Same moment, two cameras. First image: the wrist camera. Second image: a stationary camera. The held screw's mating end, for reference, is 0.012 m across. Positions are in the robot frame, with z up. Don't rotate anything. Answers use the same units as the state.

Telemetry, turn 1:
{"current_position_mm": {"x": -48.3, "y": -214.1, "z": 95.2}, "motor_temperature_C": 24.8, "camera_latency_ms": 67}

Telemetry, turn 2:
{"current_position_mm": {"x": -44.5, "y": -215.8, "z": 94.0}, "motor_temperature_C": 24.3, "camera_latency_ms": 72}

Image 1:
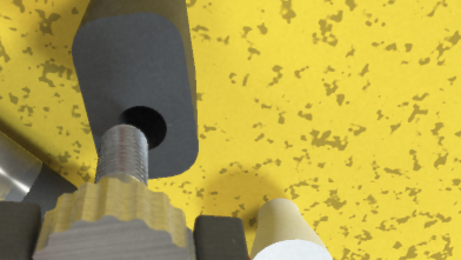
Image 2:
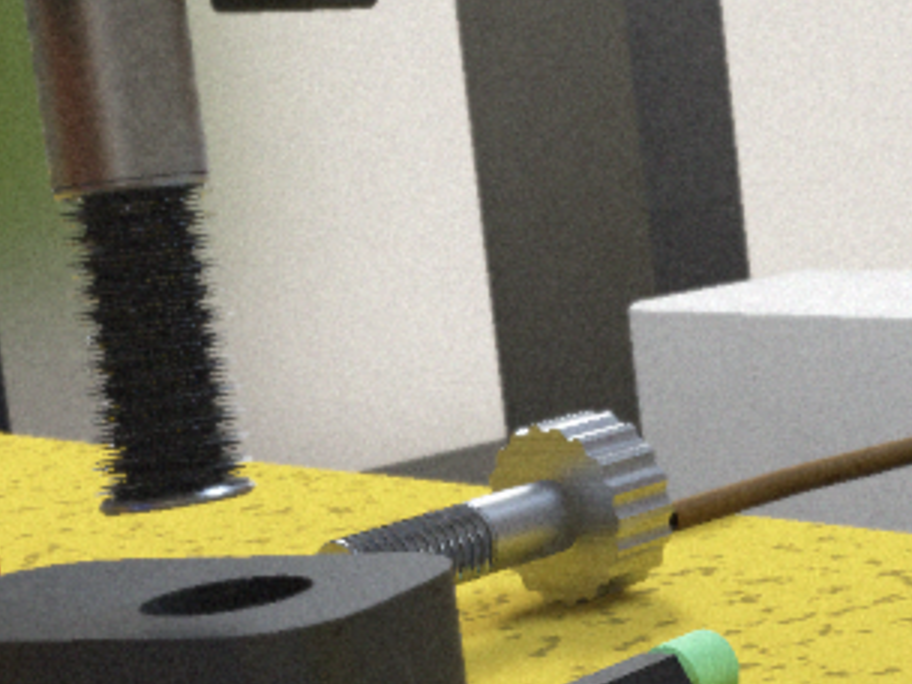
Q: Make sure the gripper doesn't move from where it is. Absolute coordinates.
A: {"x": -44.5, "y": -215.8, "z": 94.0}
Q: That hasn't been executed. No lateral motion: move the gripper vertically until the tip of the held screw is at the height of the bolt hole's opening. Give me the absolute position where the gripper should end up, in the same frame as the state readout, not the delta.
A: {"x": -44.5, "y": -215.8, "z": 85.7}
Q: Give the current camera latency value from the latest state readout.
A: 72 ms
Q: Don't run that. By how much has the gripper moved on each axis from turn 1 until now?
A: {"x": 3.8, "y": -1.7, "z": -1.2}
